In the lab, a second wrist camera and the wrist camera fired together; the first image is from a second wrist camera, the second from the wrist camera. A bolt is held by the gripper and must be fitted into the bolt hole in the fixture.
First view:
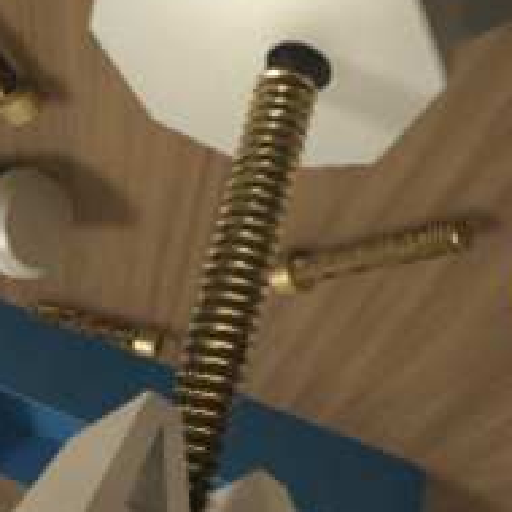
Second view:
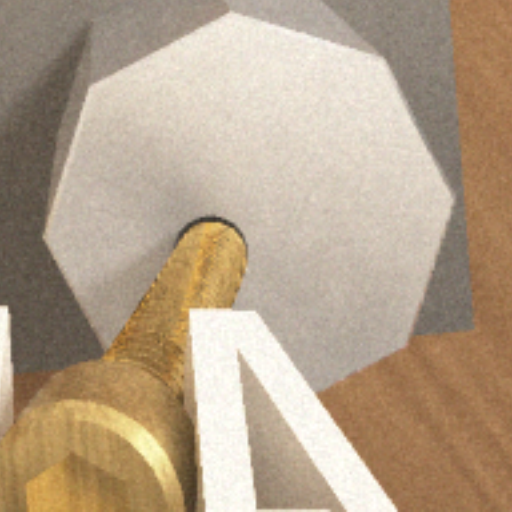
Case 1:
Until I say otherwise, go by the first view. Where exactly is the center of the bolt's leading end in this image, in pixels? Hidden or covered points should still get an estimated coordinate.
(287, 84)

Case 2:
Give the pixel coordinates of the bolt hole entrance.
(298, 68)

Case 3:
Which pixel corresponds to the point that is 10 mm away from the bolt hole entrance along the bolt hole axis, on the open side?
(268, 145)

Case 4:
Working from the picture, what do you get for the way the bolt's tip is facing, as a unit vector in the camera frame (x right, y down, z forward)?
[0.28, -0.88, 0.38]

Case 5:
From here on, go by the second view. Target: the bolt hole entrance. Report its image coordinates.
(210, 253)

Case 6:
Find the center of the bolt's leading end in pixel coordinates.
(213, 256)

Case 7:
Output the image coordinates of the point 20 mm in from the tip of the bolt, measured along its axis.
(172, 335)

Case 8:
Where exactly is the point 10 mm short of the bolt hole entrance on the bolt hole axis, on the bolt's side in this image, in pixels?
(223, 308)

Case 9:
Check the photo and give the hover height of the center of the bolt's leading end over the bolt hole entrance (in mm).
2.0

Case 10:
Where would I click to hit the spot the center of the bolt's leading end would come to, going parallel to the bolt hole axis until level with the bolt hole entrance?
(210, 246)

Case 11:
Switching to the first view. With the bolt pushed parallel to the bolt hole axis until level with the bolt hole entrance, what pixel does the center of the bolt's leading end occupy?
(293, 70)

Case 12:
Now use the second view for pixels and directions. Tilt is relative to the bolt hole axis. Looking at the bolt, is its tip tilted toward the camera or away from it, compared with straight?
away

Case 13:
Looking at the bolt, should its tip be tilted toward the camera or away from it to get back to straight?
toward

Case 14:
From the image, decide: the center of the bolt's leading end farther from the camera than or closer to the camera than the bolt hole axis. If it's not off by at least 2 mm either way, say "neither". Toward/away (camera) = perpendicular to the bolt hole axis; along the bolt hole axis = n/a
neither

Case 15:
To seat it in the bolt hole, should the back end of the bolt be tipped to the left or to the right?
right

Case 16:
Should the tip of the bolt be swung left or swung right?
It should be swung left.

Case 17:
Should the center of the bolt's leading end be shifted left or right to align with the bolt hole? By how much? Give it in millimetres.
0.2 mm left
